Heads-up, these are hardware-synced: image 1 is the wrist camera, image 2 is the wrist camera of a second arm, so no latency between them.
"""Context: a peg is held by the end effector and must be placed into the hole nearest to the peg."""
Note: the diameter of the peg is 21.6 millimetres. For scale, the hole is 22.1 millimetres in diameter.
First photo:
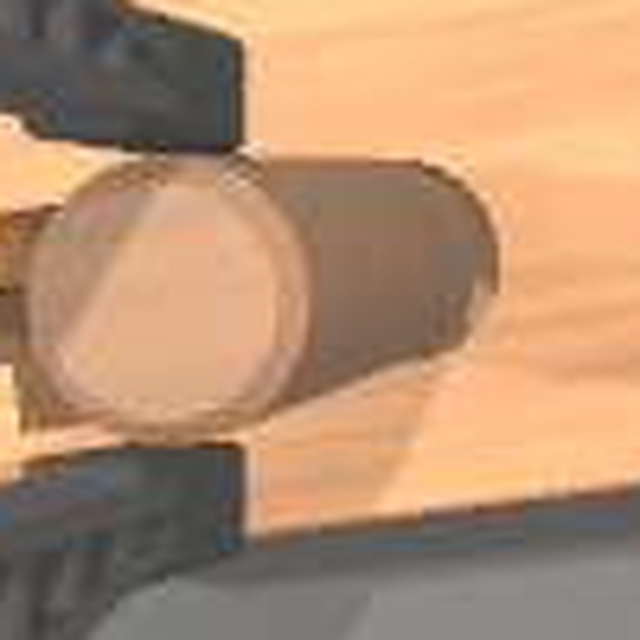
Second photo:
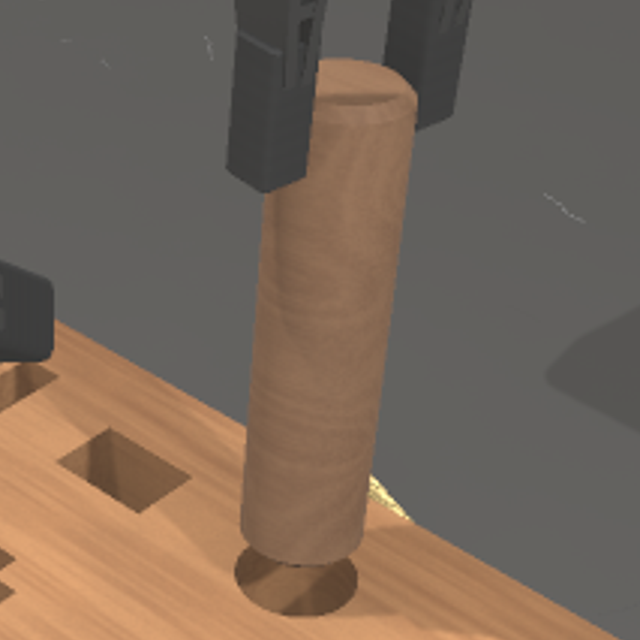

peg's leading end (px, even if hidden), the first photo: x=379, y=261
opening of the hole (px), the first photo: x=399, y=261
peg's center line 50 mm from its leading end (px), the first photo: x=267, y=281
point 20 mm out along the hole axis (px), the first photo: x=351, y=260
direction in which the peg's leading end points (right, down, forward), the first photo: [0.22, -0.06, 0.97]
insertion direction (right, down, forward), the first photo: [0.27, -0.02, 0.96]
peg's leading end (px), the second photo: x=300, y=536
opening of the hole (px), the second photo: x=296, y=575
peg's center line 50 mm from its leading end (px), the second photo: x=325, y=283
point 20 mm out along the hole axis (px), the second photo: x=307, y=487
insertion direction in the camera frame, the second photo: [-0.02, 0.76, 0.65]
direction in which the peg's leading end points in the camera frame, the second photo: [-0.02, 0.80, 0.60]
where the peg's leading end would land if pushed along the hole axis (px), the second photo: x=295, y=574
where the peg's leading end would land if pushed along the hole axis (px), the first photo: x=400, y=261
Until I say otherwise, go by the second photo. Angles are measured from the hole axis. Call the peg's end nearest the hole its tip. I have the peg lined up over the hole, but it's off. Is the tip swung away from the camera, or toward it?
Toward the camera.
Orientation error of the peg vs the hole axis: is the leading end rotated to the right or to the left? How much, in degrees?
right, 1°
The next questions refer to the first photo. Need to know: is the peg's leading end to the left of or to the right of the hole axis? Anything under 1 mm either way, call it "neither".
neither
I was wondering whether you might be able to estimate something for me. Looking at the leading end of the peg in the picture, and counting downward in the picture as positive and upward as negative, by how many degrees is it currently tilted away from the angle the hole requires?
-2°
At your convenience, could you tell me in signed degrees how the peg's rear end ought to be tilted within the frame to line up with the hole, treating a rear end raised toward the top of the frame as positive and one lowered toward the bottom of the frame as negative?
+2°
